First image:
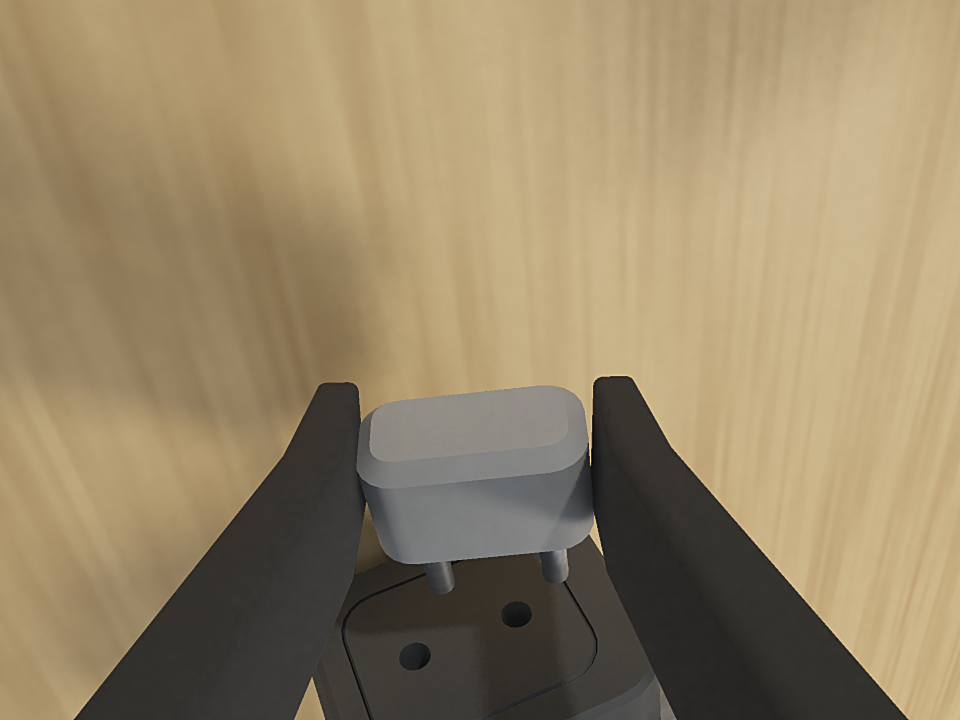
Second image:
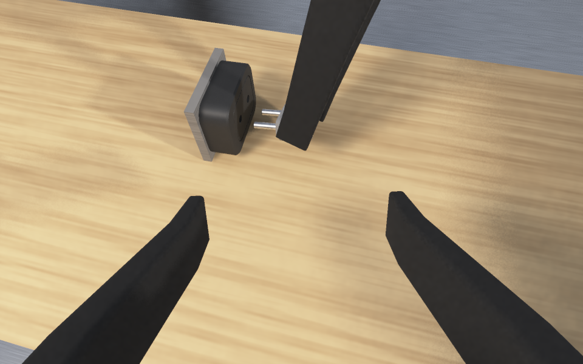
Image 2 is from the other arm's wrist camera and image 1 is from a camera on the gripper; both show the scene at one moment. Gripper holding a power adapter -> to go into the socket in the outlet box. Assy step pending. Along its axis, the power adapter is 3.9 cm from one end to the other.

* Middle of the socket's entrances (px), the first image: (466, 635)
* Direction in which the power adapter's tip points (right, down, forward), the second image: [-0.98, -0.11, 0.17]
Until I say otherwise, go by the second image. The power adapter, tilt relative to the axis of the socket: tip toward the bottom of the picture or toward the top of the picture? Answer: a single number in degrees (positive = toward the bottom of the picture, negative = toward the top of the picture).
3
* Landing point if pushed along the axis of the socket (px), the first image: (507, 622)
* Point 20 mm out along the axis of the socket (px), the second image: (272, 112)
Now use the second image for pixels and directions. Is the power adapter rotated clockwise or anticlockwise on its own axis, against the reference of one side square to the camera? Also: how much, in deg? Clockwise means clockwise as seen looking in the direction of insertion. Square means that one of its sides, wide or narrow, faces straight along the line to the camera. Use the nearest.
Anticlockwise, 28°
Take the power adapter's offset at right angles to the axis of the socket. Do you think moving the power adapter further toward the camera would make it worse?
Yes
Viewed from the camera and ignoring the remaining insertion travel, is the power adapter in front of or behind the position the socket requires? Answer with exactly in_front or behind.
in_front
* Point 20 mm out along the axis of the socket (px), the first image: (448, 561)
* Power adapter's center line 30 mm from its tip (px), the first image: (475, 463)
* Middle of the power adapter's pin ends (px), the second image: (258, 118)
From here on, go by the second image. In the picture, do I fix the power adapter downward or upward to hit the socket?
Fix it upward in the picture.
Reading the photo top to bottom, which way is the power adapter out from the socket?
Toward the bottom
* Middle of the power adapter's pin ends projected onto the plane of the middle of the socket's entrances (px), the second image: (241, 115)
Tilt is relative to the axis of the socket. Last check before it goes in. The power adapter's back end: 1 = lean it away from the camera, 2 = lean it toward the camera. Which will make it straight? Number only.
1
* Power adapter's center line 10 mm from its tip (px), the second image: (272, 119)
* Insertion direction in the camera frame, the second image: [-0.98, -0.16, 0.13]
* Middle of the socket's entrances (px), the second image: (244, 108)
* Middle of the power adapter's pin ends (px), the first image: (498, 579)
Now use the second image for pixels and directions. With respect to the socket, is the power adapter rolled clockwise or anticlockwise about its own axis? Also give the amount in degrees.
Clockwise, 21°
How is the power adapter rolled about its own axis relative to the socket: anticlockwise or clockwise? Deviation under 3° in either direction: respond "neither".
Clockwise
